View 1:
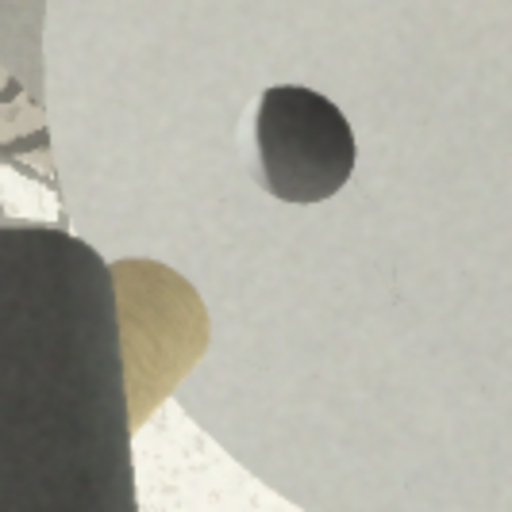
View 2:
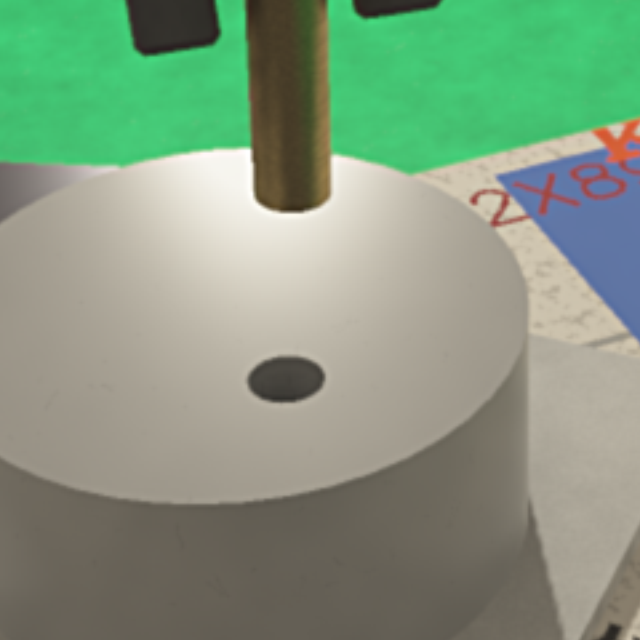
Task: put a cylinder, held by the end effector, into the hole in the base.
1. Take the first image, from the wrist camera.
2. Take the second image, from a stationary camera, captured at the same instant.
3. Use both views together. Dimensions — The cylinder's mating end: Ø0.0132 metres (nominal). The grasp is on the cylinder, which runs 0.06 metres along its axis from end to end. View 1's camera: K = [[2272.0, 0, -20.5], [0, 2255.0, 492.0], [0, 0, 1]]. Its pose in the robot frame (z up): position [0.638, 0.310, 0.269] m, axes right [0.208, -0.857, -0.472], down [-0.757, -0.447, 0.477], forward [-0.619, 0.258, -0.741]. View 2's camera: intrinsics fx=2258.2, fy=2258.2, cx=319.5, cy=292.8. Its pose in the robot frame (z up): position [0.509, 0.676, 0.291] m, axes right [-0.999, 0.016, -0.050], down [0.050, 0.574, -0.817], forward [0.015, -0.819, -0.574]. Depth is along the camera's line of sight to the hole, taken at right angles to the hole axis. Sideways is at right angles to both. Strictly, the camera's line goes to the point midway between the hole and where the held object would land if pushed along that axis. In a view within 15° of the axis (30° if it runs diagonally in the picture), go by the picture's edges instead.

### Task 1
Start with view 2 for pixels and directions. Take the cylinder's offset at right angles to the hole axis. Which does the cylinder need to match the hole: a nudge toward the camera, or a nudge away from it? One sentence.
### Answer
It needs a nudge toward the camera.
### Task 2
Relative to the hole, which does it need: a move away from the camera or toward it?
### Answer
toward
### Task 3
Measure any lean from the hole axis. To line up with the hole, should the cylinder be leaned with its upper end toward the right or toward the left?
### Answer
Its upper end should be leaned toward the left.
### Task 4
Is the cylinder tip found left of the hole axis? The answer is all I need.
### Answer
No
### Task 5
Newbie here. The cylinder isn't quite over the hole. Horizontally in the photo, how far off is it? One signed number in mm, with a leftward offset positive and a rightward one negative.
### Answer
-3 mm
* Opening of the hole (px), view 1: (295, 145)
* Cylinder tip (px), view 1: (147, 318)
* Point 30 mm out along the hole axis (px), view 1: (182, 254)
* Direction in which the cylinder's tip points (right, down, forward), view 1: [0.47, -0.50, 0.72]
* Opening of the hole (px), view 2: (286, 379)
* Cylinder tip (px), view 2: (292, 192)
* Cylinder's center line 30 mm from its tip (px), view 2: (287, 31)
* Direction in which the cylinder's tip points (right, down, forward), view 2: [0.02, 0.82, 0.57]
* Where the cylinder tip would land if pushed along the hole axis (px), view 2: (304, 375)
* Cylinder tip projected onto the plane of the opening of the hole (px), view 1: (293, 173)
